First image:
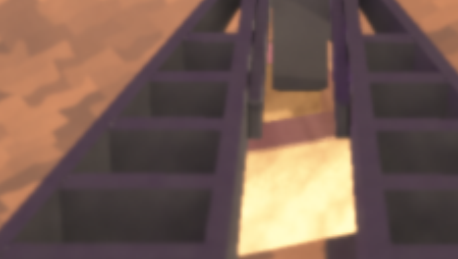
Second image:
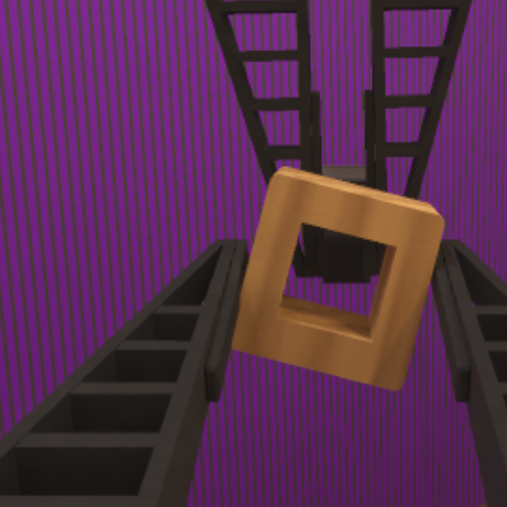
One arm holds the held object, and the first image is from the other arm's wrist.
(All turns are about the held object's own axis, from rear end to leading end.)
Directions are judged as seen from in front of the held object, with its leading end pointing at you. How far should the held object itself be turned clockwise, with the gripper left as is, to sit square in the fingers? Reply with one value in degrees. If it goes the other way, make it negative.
14

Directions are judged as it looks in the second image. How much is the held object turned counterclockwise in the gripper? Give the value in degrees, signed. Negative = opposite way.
-14

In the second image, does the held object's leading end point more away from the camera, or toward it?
Away

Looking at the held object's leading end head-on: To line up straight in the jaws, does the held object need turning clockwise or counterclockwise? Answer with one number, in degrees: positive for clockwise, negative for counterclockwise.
14

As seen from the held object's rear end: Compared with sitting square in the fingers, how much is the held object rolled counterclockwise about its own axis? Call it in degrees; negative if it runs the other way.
-14
